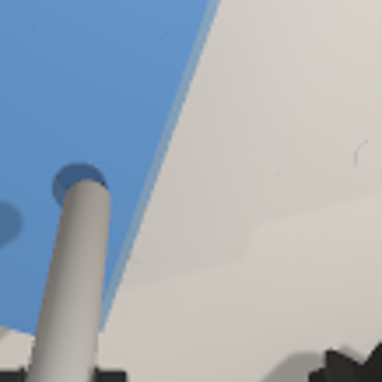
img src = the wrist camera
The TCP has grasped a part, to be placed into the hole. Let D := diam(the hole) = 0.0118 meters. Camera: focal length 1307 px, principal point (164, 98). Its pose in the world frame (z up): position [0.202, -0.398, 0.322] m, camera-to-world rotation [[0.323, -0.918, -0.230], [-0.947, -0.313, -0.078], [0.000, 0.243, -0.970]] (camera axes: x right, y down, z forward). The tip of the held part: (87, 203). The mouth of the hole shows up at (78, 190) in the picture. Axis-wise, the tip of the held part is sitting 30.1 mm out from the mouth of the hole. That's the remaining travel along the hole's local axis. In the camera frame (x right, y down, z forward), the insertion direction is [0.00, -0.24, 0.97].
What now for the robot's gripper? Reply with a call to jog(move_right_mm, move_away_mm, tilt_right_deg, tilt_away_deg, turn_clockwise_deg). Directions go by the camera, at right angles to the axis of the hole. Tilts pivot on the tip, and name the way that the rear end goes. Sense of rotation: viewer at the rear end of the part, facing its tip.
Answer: jog(-2.2, 7.7, 0, 1, 0)
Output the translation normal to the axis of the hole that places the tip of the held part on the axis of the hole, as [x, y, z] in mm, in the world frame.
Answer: [-8.0, 1.2, 0.0]
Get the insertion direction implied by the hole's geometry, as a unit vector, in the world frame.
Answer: [0.00, 0.00, -1.00]
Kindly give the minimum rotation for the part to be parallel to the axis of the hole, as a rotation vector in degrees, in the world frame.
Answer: [0, -1, 0]
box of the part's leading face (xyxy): [63, 180, 111, 225]
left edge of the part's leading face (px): (64, 199)
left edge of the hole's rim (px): (52, 185)
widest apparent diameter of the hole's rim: 54 px
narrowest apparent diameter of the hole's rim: 51 px
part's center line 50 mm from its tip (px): (73, 297)
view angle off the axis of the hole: 18 degrees
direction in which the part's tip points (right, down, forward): [-0.01, -0.22, 0.98]
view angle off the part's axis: 18 degrees
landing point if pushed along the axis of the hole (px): (95, 159)
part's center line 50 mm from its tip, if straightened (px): (69, 304)
